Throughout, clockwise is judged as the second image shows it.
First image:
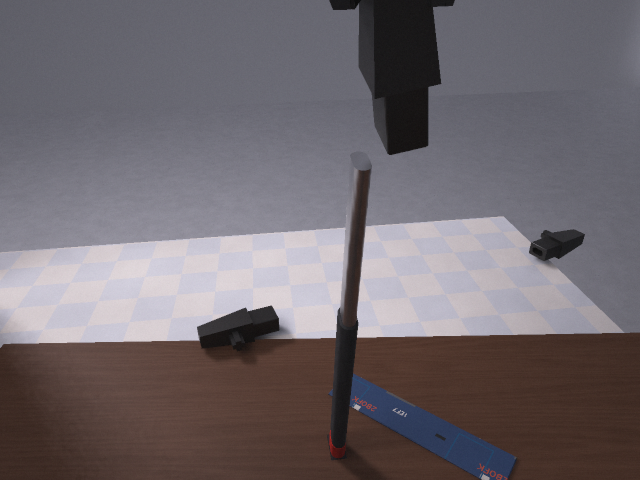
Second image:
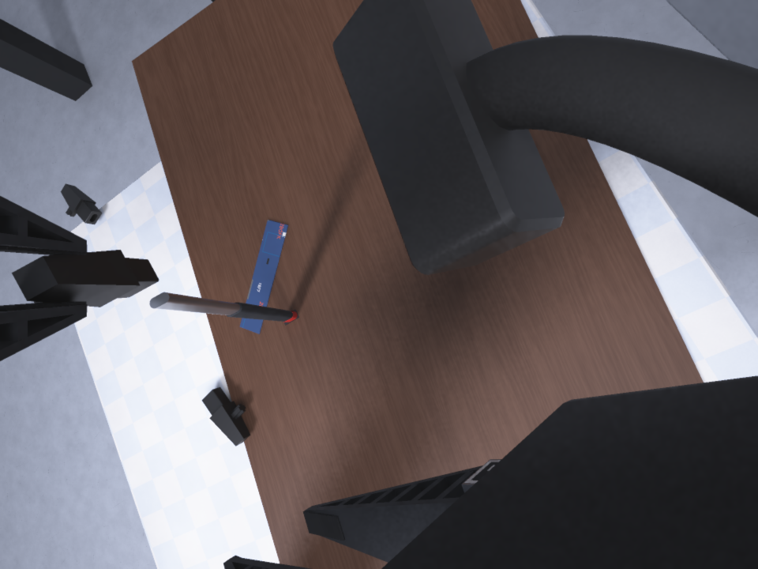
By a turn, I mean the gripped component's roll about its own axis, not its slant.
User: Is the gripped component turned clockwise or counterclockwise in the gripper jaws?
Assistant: counterclockwise
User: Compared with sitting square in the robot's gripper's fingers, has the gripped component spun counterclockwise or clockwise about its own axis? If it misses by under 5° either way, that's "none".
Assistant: counterclockwise
